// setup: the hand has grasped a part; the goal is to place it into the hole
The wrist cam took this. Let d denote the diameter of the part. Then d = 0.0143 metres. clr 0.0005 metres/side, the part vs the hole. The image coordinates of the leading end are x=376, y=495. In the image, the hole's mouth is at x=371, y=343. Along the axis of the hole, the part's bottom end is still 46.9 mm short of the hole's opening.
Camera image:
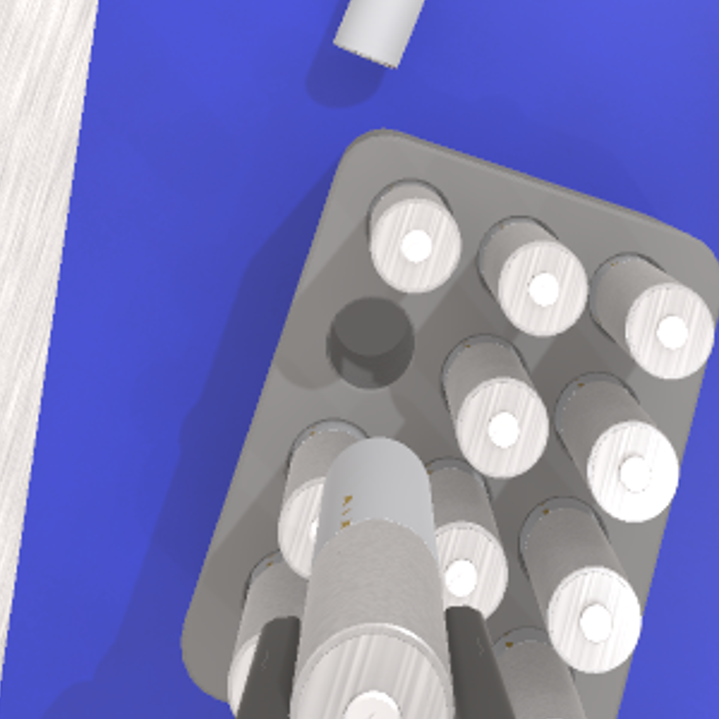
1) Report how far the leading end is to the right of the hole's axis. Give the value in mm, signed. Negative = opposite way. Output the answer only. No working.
0.6
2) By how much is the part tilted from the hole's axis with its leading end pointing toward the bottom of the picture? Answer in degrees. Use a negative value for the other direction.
-0.3
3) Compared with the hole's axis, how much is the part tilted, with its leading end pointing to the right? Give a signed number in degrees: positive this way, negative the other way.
0.9
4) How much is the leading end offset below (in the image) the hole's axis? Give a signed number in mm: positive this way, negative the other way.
8.2
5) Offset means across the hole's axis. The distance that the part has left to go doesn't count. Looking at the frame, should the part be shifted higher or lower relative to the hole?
Higher
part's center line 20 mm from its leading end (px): x=375, y=562
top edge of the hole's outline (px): x=372, y=298
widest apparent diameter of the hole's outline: 92 px
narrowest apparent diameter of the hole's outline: 85 px
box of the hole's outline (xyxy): [328, 298, 414, 390]
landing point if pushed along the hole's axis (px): x=374, y=394
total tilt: 1.0°
